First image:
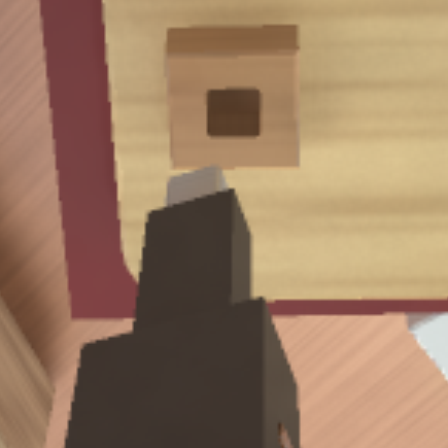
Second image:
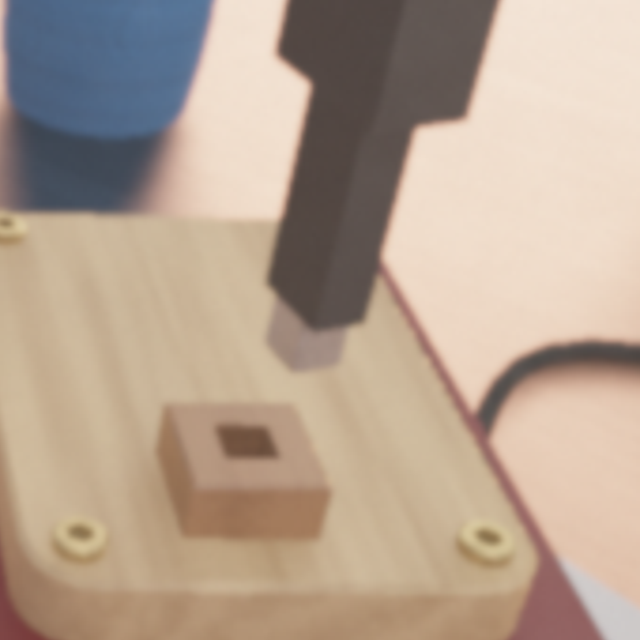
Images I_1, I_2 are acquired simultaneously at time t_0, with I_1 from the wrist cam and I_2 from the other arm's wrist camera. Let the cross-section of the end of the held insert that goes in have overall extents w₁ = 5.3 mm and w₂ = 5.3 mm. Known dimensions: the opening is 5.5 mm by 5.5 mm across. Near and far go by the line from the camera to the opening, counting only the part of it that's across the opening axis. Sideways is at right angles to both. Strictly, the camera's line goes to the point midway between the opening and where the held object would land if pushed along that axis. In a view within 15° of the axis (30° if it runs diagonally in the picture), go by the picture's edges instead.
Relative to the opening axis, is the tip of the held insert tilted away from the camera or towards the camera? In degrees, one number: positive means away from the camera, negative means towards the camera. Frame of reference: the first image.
0

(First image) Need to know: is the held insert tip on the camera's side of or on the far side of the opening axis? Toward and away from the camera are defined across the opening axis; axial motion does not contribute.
far side

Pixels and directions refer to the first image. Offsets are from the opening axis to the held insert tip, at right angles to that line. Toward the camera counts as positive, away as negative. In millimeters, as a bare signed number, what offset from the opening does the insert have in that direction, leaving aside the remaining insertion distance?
-2.2

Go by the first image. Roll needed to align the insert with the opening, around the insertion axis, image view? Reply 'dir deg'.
cw 17

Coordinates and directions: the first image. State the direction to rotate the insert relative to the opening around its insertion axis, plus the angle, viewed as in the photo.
clockwise, 17°

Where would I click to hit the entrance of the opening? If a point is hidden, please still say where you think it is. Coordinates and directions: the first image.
(233, 113)

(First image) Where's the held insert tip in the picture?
(201, 192)

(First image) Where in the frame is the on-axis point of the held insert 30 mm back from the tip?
(189, 386)

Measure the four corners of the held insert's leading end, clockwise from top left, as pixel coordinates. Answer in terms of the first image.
(166, 177), (219, 162), (236, 208), (184, 223)

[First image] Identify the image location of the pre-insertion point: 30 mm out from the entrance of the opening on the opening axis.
(229, 274)

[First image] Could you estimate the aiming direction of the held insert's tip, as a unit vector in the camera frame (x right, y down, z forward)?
[0.01, -0.49, 0.87]

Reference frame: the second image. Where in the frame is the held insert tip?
(301, 354)

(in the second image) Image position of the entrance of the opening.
(246, 441)

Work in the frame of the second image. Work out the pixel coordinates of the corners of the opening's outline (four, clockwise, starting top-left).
(212, 424), (267, 424), (282, 460), (225, 459)

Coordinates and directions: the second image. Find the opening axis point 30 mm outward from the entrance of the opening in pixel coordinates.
(308, 173)

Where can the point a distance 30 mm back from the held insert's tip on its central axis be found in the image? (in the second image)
(374, 58)

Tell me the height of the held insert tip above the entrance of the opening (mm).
12.6 mm

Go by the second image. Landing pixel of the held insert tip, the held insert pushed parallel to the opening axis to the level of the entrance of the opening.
(275, 461)

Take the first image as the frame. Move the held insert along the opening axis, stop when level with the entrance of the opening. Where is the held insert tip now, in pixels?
(205, 131)
